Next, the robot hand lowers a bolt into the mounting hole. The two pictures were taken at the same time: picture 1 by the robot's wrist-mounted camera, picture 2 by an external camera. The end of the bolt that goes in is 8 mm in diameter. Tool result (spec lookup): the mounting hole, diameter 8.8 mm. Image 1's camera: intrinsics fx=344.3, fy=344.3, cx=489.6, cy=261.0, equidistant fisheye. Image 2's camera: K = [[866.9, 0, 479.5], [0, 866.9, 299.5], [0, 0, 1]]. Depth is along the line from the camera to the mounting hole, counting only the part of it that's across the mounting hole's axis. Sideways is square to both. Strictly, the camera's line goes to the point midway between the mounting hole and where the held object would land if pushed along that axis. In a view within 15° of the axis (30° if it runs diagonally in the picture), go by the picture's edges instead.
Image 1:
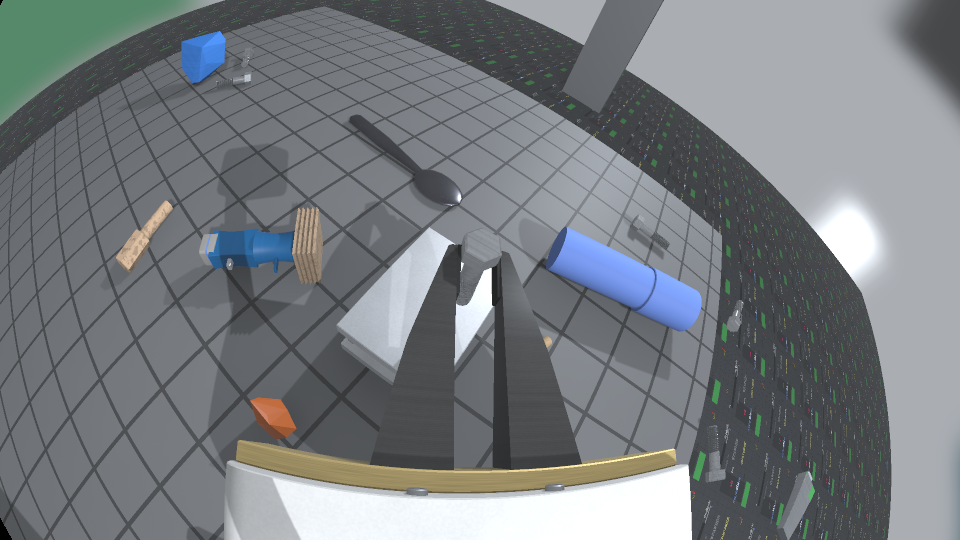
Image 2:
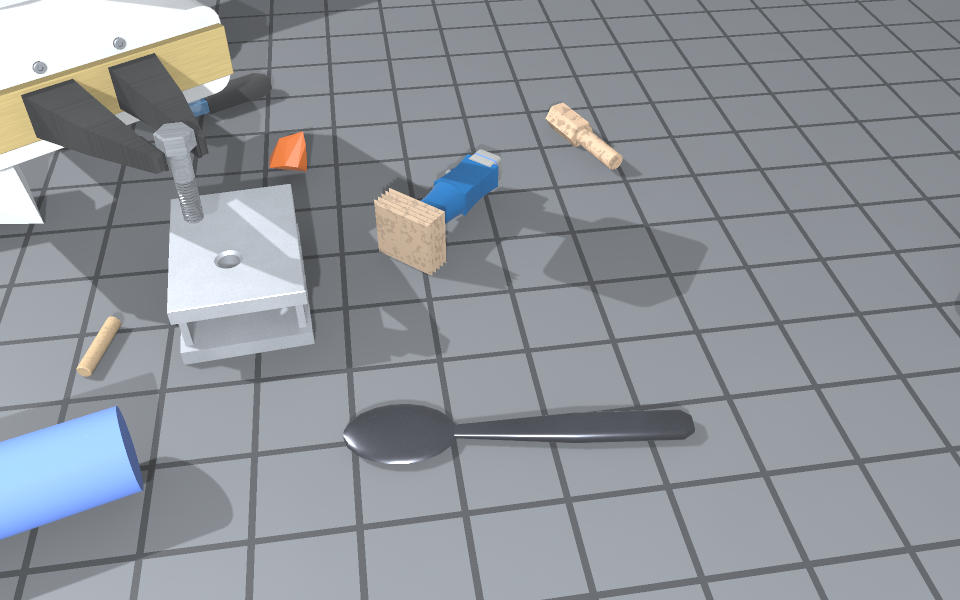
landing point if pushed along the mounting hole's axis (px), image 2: [202, 248]
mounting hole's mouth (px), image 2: [228, 259]
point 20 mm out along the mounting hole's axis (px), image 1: [455, 265]
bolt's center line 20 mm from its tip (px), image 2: [183, 175]
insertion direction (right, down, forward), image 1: [-0.29, 0.56, 0.78]
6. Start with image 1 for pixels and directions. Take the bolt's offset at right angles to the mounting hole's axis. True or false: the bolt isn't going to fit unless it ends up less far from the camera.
False
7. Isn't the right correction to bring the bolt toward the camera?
No
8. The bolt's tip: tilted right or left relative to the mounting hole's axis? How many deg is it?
2° right
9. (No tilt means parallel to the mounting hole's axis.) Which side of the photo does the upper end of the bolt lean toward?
The left.
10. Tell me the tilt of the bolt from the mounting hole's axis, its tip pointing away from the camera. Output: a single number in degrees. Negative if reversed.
2
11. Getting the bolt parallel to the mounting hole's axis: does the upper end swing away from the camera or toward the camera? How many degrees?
2° away
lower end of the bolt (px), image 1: [461, 297]
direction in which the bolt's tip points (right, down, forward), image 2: [-0.02, 0.76, 0.65]
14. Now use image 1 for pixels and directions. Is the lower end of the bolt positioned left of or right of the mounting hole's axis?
right
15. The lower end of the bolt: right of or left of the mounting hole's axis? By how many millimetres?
7.8 mm right
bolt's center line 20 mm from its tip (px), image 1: [471, 273]
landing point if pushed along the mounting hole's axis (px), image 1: [454, 313]
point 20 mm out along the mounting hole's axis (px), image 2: [218, 220]
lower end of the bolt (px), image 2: [194, 218]
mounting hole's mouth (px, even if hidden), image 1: [446, 288]
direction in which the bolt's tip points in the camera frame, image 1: [-0.25, 0.55, 0.80]
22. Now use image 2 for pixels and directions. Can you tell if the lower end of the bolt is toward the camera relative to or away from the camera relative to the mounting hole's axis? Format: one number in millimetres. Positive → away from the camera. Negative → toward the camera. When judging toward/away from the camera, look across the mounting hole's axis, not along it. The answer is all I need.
10.7
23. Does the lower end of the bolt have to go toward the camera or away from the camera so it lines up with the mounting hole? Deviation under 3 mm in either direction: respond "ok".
toward
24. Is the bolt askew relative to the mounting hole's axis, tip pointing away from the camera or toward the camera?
toward
